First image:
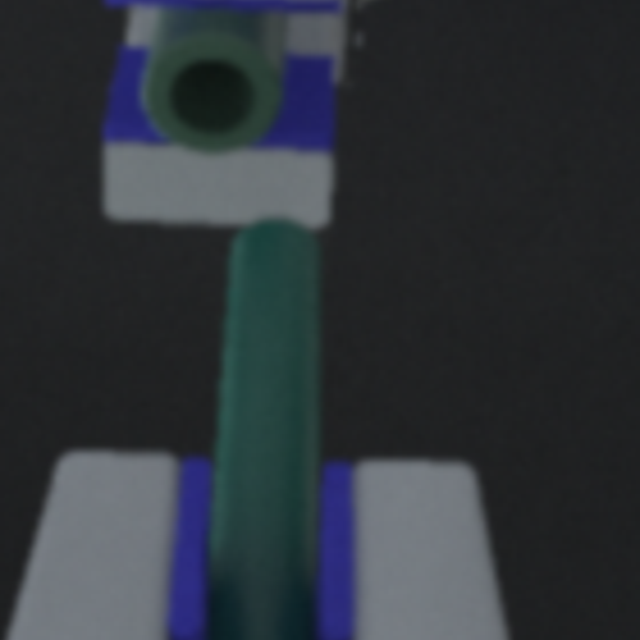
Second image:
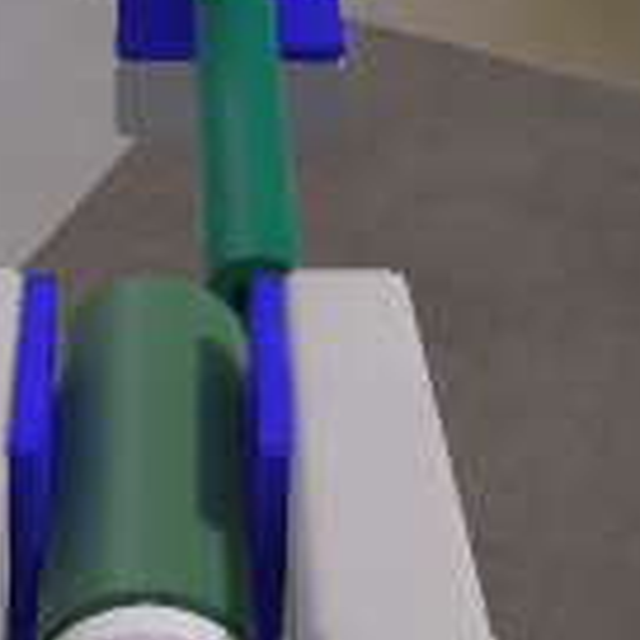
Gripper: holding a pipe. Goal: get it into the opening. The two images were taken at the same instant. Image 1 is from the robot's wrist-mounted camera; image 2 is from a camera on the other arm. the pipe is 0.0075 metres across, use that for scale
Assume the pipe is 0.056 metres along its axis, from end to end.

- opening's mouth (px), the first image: x=212, y=96
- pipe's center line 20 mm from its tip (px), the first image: x=270, y=407
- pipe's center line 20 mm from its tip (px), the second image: x=242, y=133
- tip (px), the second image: x=253, y=297
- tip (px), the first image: x=276, y=254
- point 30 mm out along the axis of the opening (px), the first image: x=186, y=305
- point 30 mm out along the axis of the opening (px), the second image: x=158, y=82

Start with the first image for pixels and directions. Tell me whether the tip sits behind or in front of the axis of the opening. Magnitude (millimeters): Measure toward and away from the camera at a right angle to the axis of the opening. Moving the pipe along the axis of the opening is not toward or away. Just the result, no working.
7.1 mm behind

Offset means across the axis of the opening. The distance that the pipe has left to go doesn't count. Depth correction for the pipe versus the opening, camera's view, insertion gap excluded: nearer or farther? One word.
nearer
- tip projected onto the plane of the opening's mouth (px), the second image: x=258, y=424
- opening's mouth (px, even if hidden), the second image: x=152, y=347
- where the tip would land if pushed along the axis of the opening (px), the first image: x=281, y=170

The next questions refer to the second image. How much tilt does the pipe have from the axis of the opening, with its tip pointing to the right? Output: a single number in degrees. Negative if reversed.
1
